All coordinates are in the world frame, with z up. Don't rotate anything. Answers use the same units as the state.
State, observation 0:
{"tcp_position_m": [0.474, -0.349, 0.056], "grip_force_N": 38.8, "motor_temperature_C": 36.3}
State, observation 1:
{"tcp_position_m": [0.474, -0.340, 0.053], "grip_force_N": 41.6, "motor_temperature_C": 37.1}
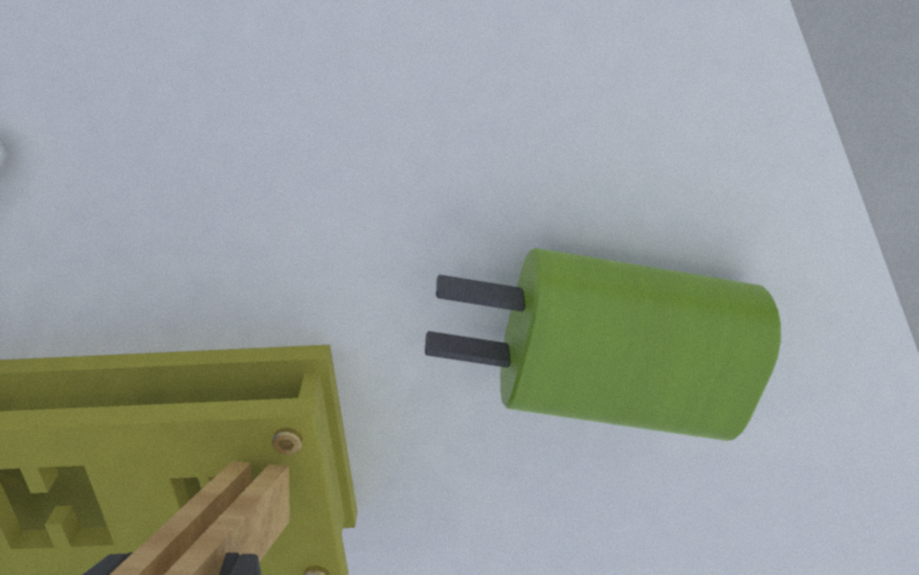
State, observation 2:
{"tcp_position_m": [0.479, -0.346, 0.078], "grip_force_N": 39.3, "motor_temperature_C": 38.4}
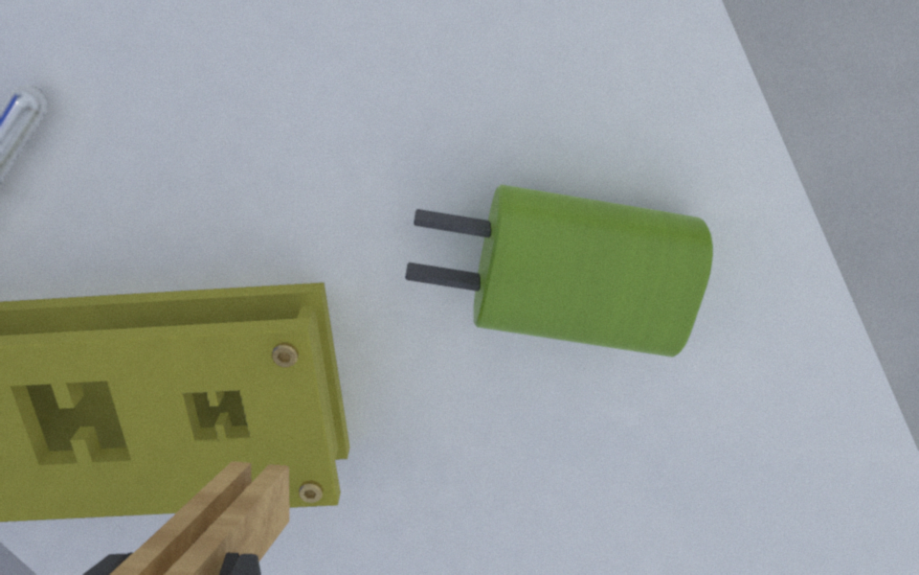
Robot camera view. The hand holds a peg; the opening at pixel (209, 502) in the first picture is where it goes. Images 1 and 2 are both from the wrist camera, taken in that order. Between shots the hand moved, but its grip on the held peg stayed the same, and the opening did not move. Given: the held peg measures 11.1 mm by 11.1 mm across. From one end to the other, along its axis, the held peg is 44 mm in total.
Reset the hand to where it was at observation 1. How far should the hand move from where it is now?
[-0.005, 0.006, -0.025]
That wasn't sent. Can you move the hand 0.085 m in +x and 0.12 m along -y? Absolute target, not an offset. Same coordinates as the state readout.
[0.564, -0.466, 0.078]
